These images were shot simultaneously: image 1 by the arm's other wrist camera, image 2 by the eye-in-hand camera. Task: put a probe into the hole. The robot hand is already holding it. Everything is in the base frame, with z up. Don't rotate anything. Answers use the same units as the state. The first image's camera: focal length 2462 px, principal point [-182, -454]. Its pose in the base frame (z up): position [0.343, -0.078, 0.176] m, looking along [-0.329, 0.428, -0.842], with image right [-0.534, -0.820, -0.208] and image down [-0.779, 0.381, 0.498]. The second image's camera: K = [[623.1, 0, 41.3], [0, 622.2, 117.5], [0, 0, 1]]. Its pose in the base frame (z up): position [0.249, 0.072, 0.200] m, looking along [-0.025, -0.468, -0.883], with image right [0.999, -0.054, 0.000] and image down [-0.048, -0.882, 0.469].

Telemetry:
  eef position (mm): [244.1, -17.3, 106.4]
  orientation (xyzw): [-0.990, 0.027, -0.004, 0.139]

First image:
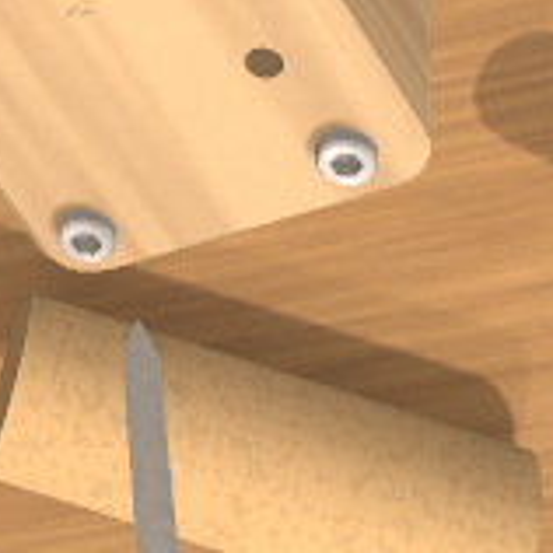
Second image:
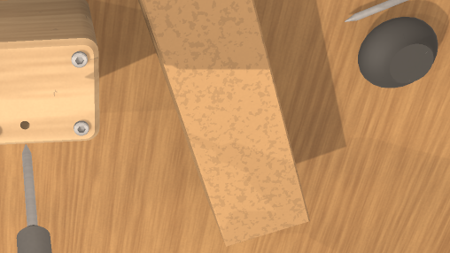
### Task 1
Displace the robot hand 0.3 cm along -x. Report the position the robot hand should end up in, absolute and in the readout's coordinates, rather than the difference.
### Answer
[241.1, -17.3, 106.4]
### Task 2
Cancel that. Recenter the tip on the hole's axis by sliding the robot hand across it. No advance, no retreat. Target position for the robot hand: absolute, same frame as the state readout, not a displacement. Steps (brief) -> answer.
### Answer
Now at [244.1, -17.3, 106.4]
Move by [-1.3, -7.0, 0.0]
x: 244.1 - 1.3 = 242.8
y: -17.3 - 7.0 = -24.3
z: 106.4 + 0.0 = 106.4
Answer: [242.8, -24.3, 106.4]
